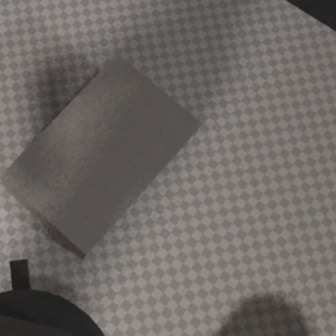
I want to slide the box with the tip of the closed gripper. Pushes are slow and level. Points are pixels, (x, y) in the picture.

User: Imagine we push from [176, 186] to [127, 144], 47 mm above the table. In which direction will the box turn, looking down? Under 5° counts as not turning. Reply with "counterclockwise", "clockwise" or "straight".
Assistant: counterclockwise
